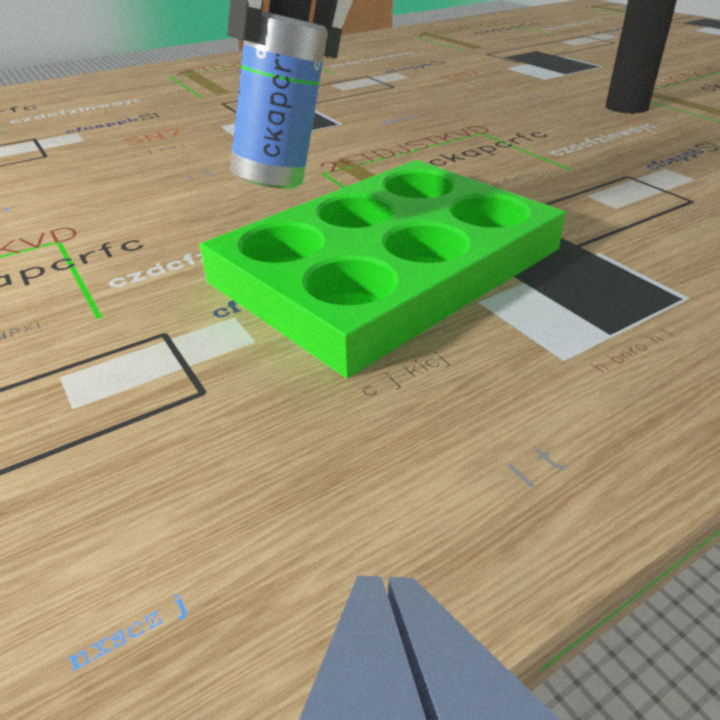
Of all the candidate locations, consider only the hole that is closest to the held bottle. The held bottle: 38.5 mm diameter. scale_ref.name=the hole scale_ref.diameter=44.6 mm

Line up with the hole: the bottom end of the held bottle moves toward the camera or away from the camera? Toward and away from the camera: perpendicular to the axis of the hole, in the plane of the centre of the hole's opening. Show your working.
Lower end at [266, 178], hole at [281, 241]
Gap along the axis ≈ 33.9 mm
Pushed straight in, it lands at [273, 236]
Its miss has a component of 4.9 px away from the camera
Scale that way ≈ 0.83 px/mm
Offset = 4.9 / 0.83 = 5.9 mm
=> Toward
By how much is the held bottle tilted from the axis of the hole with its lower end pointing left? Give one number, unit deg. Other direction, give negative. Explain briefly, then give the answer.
Lower end at [266, 178]
50 mm back along its center line: [280, 77]
If it were straight, that would be at [254, 77]
The difference has a component of 25.7 px right
At about 2.07 px/mm, that's 25.7 / 2.07 = 12.4 mm
Its top leans asin(12.4 / 50) = 14° that way, so its lower end points left
=> 14
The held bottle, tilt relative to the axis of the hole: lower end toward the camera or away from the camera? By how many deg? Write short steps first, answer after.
If it were straight, the held bottle would be seen about 68° from end-on
It's seen about 77° from end-on
Its top leans 77 - 68 = 9° away from the camera, so its lower end points toward the camera
=> Toward, 9°
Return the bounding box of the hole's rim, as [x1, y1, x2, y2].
[241, 223, 321, 260]
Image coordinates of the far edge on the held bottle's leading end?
[264, 171]
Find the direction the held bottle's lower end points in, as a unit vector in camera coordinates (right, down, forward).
[-0.21, 0.86, 0.46]
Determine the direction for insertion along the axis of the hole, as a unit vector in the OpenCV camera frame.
[0.02, 0.78, 0.63]
